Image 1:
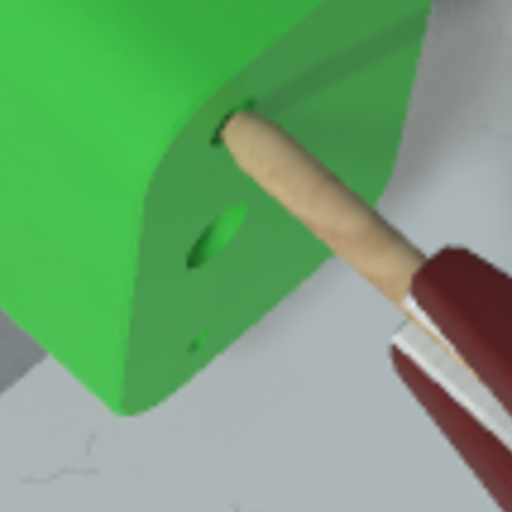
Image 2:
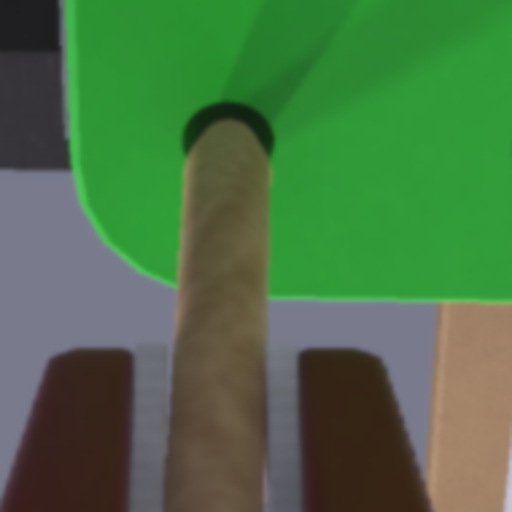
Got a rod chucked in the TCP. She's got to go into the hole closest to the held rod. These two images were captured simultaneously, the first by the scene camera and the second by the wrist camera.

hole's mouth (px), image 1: (233,122)
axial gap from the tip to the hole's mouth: 0.2 mm
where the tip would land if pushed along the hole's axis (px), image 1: (233,122)
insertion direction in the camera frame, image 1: [-0.67, -0.65, 0.35]
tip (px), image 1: (234,123)
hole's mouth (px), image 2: (228,142)
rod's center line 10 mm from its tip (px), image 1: (327,206)
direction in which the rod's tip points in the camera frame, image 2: [0.02, -0.56, 0.83]
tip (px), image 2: (228,143)
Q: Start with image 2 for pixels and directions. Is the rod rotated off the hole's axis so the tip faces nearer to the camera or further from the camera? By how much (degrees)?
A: 0 degrees
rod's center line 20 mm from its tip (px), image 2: (219,361)
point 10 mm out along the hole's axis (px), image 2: (222,243)
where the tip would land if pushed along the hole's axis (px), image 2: (228,142)
